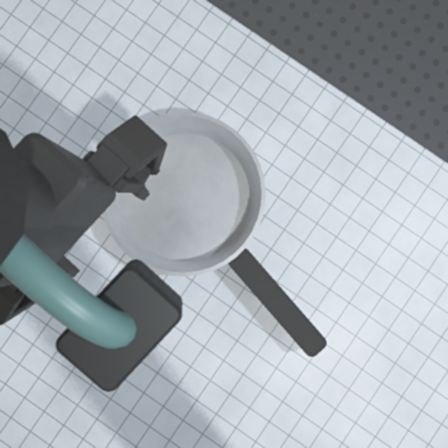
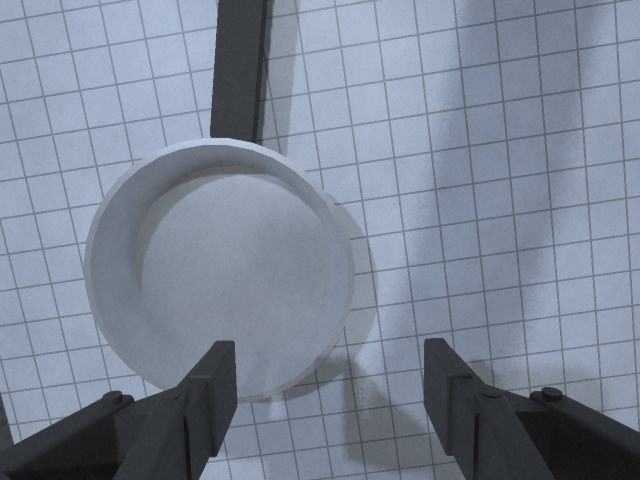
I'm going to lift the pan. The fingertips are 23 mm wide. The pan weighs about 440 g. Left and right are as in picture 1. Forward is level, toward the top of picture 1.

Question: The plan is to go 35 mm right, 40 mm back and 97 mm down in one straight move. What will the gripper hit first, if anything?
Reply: Nothing
